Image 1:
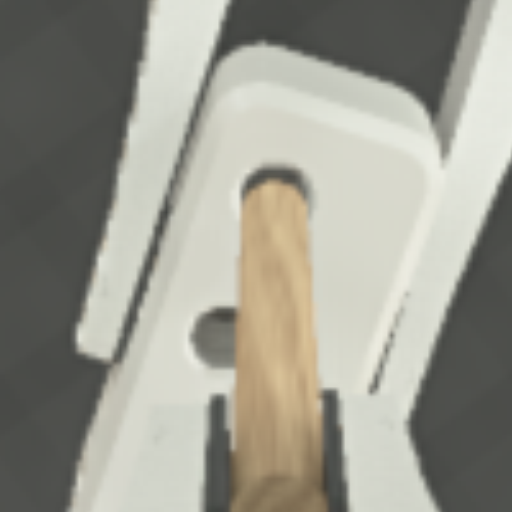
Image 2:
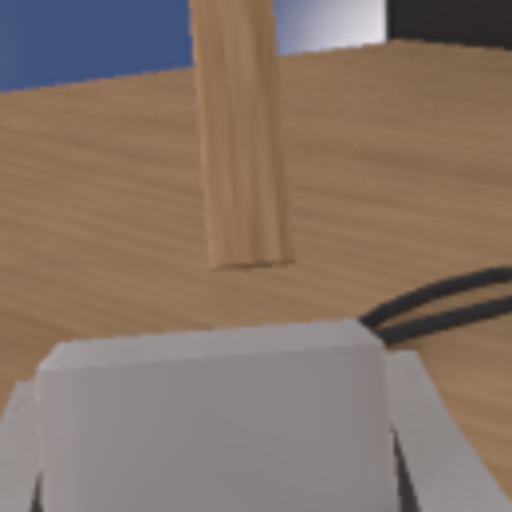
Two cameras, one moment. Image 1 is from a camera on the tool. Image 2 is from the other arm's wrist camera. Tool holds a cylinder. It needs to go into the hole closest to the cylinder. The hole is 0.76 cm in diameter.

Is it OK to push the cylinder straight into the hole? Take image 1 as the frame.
Yes. It's lined up and straight, so push it straight in.
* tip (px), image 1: x=274, y=214
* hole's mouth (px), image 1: x=274, y=199
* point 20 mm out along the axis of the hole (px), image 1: x=274, y=257
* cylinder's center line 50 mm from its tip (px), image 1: x=276, y=391
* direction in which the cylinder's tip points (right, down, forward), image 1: [-0.02, -0.24, 0.97]
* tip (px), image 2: x=252, y=265
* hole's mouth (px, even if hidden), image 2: x=257, y=329
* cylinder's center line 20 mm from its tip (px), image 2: x=234, y=33
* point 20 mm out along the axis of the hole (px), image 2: x=238, y=94
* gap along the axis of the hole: 5 mm
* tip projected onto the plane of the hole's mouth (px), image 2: x=257, y=329
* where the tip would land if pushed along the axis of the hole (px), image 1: x=274, y=199
